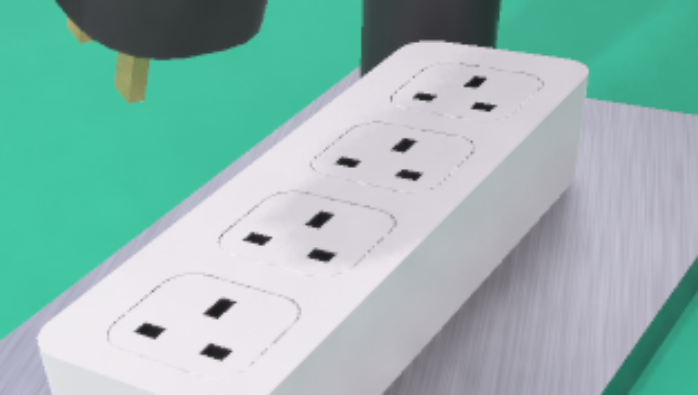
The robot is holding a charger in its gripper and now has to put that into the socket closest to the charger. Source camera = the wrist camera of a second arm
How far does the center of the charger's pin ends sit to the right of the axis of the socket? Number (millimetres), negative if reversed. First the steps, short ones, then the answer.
Tip at (141,57), socket at (203,322)
Gap along the axis ≈ 68.5 mm
Pushed straight in, it lands at (185,316)
Its miss has a component of 16.7 px left
Scale that way ≈ 3.71 px/mm
Offset = 16.7 / 3.71 = 4.5 mm
Answer: -4.5
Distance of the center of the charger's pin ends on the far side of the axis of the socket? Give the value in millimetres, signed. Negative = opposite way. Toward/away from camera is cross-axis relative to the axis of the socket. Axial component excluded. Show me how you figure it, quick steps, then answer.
Tip at (141,57), socket at (203,322)
Gap along the axis ≈ 68.5 mm
Pushed straight in, it lands at (185,316)
Its miss has a component of 8.5 px to the far side
Scale that way ≈ 2.07 px/mm
Offset = 8.5 / 2.07 = 4.1 mm
Answer: 4.1
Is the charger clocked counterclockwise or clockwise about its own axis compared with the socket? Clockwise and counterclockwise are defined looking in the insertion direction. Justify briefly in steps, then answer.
Across its tip, its midline runs from (96,66) to (185,49)
Matched to the socket, that would run from (109,77) to (172,38)
So it's rolled about 22° clockwise
Answer: clockwise
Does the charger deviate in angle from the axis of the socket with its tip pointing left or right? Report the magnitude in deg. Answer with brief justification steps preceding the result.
Tip at (141,57)
10 mm back along its center line: (147,15)
If it were straight, that would be at (133,10)
The difference has a component of 12.5 px right
At about 4.6 px/mm, that's 12.5 / 4.6 = 2.7 mm
Its tail end leans asin(2.7 / 10) = 16° that way, so its tip points left
Answer: left, 16 degrees
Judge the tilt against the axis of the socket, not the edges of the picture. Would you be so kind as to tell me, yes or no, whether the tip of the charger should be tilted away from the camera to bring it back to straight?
No
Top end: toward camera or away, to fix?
away
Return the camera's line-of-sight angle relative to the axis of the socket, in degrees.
57 degrees
